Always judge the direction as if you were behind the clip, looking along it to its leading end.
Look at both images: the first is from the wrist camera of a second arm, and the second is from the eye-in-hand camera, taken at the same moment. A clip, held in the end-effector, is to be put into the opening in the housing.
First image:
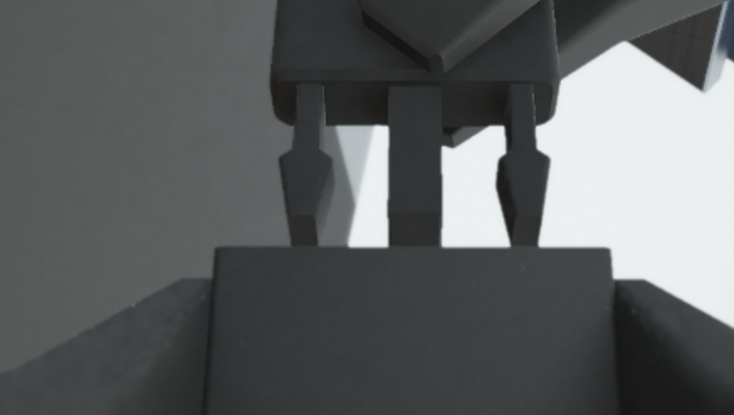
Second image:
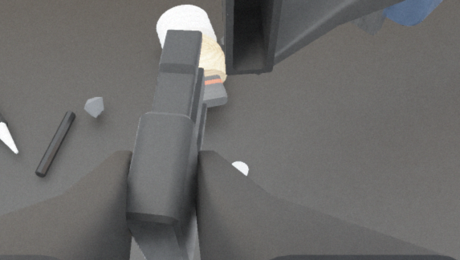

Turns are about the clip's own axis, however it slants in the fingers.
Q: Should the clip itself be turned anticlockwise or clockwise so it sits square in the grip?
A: Clockwise
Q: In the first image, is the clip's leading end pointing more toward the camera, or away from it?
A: Toward
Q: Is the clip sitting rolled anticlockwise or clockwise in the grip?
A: Anticlockwise
